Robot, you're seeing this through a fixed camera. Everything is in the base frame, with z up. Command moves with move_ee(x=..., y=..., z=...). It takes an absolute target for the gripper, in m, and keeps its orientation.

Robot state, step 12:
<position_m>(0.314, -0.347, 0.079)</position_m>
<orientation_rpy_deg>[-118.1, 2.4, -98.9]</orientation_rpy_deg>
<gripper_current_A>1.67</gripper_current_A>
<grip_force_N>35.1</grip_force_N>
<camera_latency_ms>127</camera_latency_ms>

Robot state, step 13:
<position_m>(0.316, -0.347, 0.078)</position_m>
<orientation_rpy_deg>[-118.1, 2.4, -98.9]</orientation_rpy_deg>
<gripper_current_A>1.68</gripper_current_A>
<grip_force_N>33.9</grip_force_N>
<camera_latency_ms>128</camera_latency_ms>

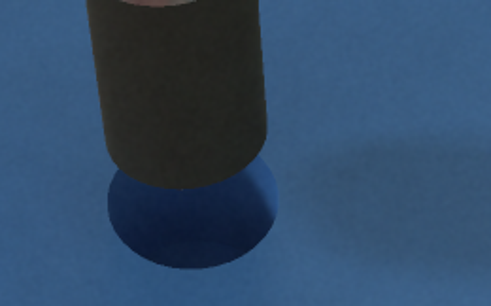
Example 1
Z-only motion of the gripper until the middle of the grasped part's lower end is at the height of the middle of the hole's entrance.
move_ee(x=0.316, y=-0.347, z=0.068)
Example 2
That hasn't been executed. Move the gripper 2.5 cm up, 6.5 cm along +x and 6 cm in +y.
move_ee(x=0.381, y=-0.287, z=0.103)
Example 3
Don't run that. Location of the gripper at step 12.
(0.314, -0.347, 0.079)
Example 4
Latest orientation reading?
[-118.1, 2.4, -98.9]
